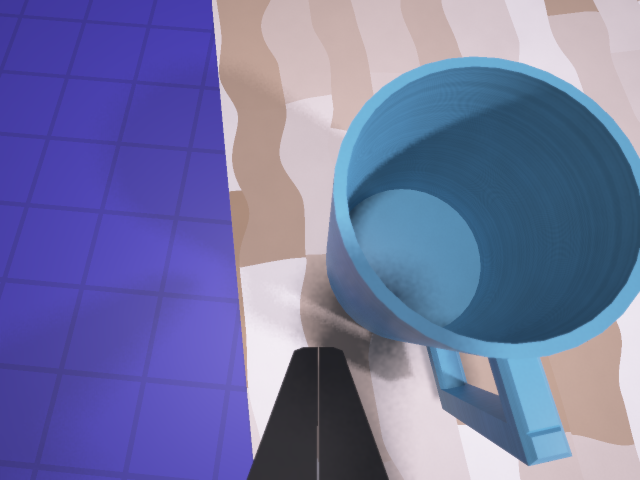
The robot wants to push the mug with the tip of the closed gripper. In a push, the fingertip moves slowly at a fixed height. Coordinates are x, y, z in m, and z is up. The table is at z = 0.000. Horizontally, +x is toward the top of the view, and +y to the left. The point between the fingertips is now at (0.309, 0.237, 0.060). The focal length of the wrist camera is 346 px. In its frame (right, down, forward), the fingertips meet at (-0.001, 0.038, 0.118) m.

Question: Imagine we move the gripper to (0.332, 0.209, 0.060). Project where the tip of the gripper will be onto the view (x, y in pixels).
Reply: (394, 283)

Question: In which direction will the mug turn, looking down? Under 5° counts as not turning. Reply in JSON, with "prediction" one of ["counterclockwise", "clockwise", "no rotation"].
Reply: {"prediction": "no rotation"}

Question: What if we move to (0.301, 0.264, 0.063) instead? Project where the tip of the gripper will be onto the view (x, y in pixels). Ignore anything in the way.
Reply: (236, 376)

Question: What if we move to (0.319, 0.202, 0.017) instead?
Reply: (391, 322)

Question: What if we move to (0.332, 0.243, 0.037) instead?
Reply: (304, 289)

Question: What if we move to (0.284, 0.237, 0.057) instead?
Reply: (318, 428)

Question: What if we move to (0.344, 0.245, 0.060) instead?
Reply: (294, 249)

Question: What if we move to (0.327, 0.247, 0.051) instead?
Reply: (290, 298)

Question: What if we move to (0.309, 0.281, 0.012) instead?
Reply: (225, 343)
